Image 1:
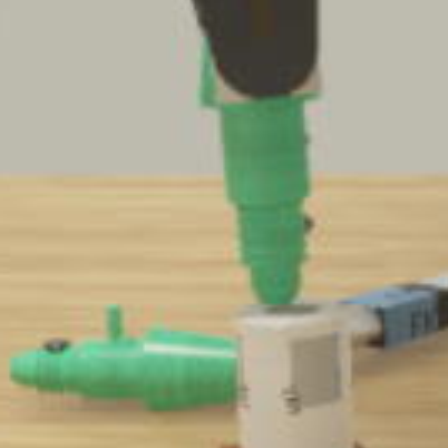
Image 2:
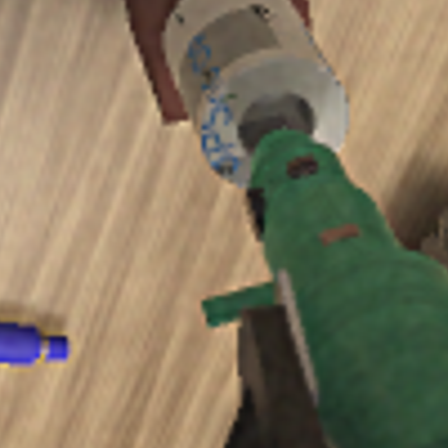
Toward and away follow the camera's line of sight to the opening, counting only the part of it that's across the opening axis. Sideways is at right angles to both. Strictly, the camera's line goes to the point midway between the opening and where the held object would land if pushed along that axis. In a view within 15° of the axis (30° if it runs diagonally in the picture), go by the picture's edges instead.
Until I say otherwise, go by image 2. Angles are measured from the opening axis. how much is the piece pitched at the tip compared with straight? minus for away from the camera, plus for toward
+2°

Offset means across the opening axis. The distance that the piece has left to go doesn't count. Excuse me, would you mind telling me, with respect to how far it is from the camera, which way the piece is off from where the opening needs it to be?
Too far from the camera

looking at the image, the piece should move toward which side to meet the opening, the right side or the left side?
the right side

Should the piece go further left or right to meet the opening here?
right
